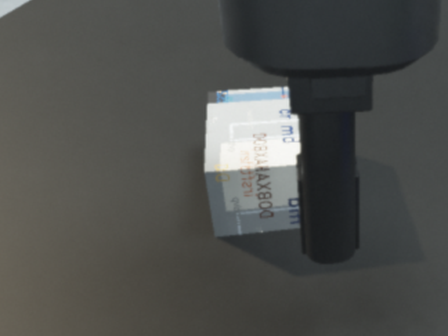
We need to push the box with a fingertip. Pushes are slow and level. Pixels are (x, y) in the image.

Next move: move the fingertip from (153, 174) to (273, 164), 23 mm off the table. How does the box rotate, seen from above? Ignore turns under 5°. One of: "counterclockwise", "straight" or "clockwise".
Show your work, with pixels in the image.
In the image, it goes mostly right.
The center of mass is at (269, 155). Projected to the push's height, it's at (268, 148).
The push's line passes below the center of mass.
Pushing right, below the center of mass, turns it counterclockwise.
Answer: counterclockwise
